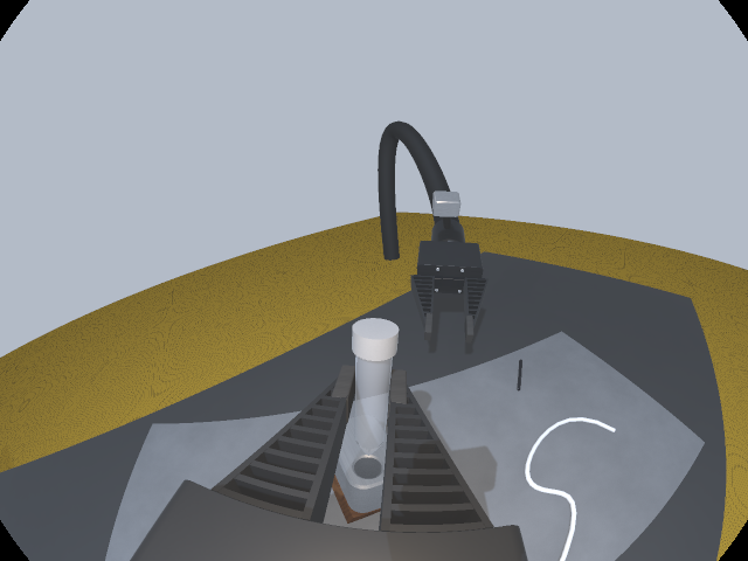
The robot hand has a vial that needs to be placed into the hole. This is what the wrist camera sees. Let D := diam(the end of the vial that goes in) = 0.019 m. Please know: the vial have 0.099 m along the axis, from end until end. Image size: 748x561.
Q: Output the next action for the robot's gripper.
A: It's lined up and straight, so push it straight in.
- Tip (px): (368, 452)
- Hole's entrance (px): (368, 466)
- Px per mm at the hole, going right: 1.4
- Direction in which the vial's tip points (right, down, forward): [-0.04, 0.95, 0.30]
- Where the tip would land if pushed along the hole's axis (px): (368, 466)
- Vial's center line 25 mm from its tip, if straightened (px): (370, 430)
